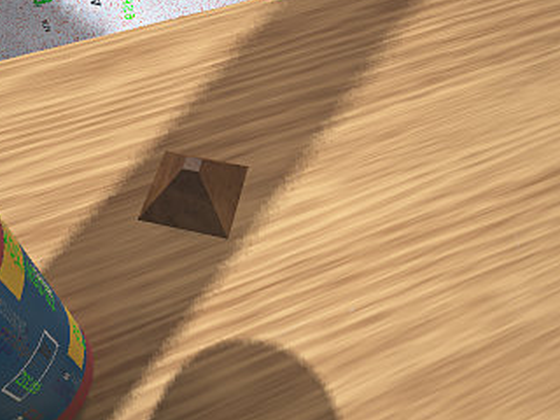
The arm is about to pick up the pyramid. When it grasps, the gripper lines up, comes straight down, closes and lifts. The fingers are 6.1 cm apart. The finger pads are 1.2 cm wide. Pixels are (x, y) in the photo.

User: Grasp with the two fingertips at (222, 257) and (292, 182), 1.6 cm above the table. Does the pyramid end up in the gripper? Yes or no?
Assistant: No
